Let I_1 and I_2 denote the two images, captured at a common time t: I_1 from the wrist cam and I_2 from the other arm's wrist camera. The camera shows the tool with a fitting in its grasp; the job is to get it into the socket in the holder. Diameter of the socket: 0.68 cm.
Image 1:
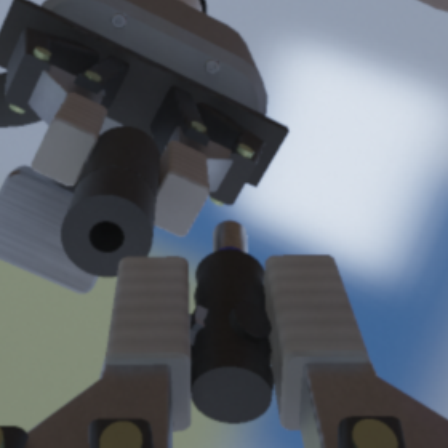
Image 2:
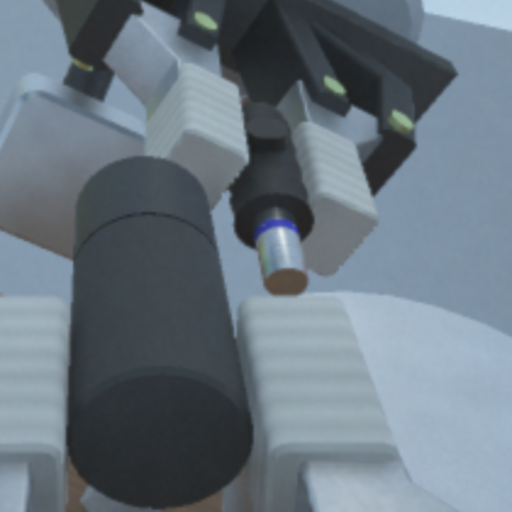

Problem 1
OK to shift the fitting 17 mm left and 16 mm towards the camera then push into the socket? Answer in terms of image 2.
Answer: Not yet. Tilt the fitting's back end 2.5° left and 9.0° away from the camera, pivoting on its tip. Then make that move, and guide it straight in.

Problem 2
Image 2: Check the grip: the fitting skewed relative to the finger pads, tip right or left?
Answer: Right
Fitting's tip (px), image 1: (229, 233)
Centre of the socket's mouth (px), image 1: (106, 237)
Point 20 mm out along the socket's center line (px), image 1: (90, 304)
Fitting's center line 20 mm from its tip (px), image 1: (230, 317)
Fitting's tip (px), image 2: (286, 283)
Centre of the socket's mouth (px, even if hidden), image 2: (142, 214)
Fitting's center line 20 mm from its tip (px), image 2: (265, 183)
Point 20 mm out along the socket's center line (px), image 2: (136, 137)
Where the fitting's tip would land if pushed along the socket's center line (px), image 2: (288, 290)
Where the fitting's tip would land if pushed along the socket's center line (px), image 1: (229, 229)
